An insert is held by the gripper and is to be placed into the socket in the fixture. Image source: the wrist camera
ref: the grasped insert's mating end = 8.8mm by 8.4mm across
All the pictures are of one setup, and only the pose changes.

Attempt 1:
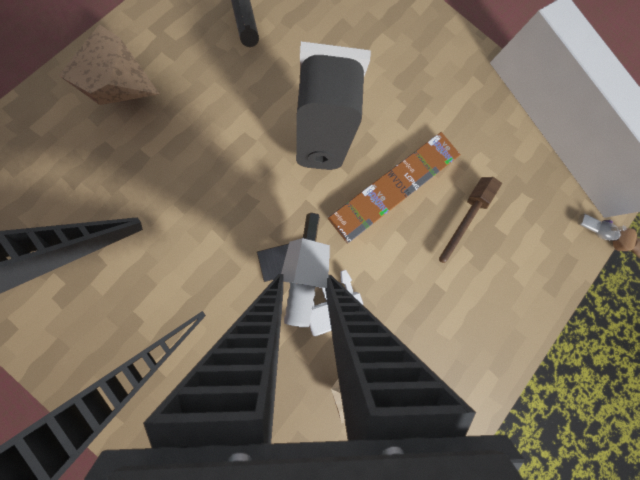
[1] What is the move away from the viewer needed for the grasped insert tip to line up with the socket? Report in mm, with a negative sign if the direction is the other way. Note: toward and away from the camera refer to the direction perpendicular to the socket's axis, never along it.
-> 0.4
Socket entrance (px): x=321, y=159

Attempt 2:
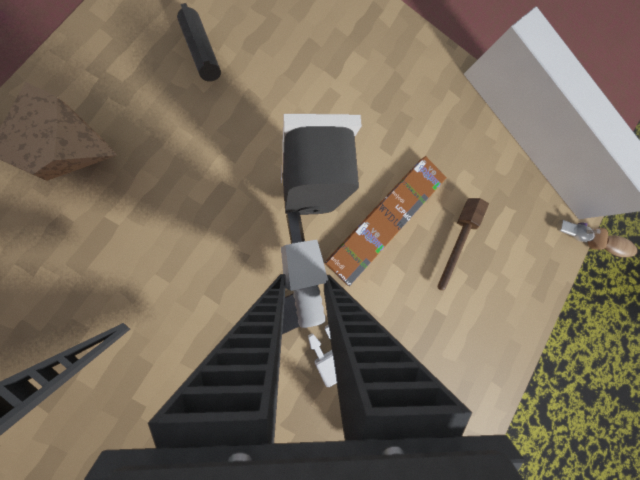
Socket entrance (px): x=312, y=211

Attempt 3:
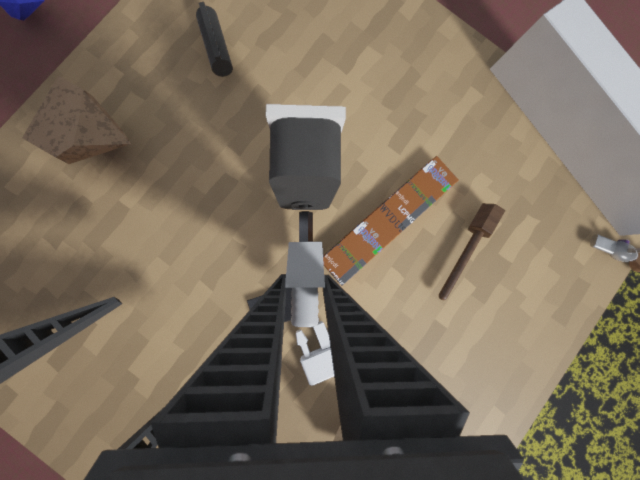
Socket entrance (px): x=305, y=206

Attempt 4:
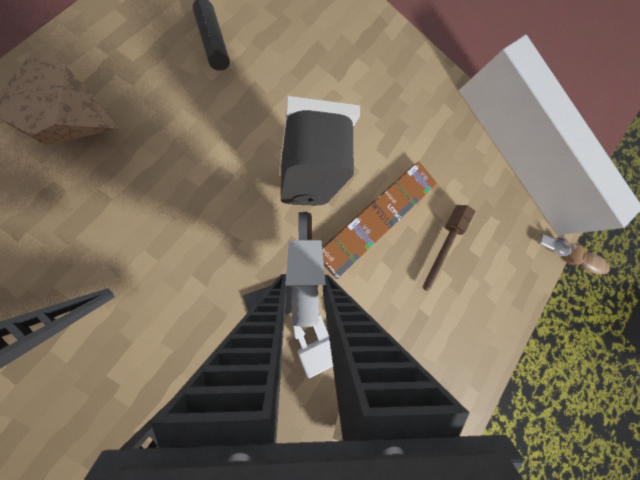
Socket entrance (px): x=307, y=200

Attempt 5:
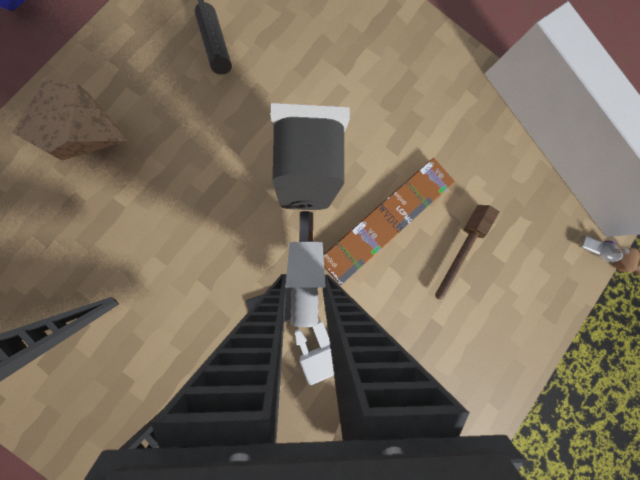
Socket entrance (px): x=305, y=205

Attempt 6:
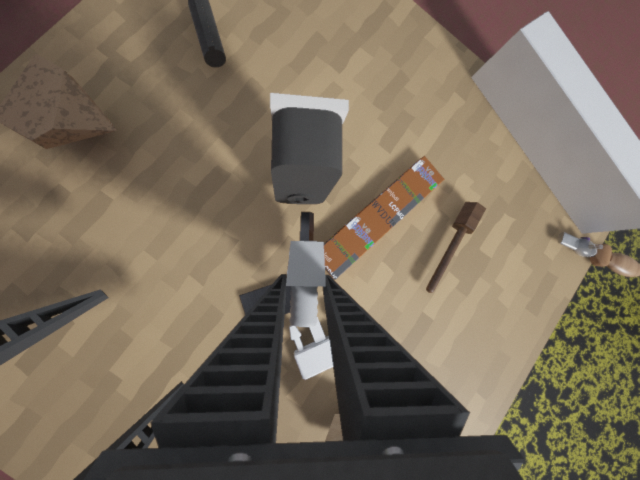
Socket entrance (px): x=301, y=199

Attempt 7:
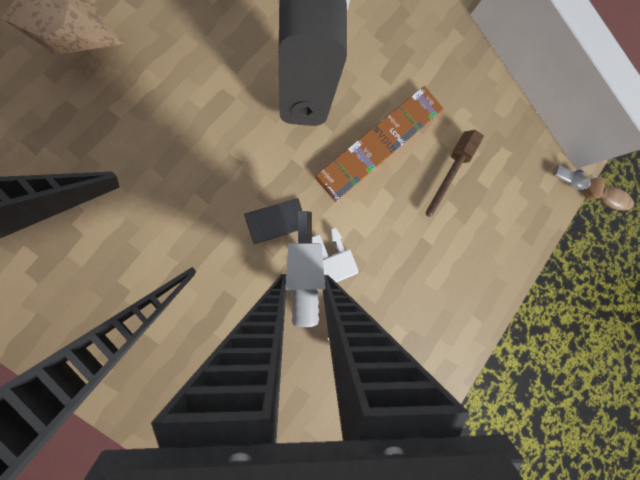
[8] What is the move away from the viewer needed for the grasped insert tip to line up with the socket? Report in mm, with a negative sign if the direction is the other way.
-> 4.7
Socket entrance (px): x=305, y=111

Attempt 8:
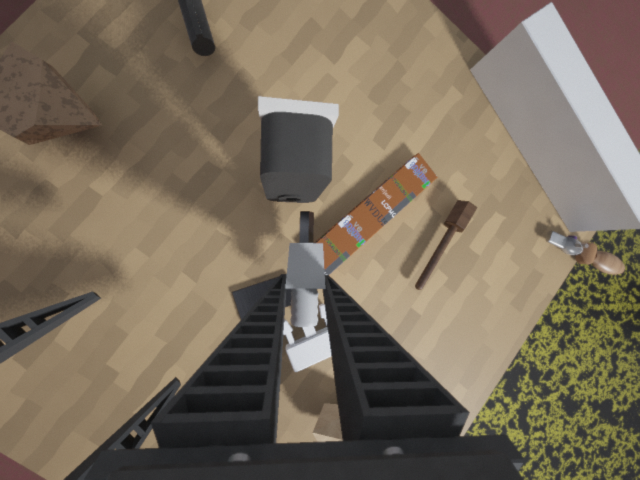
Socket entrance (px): x=292, y=199
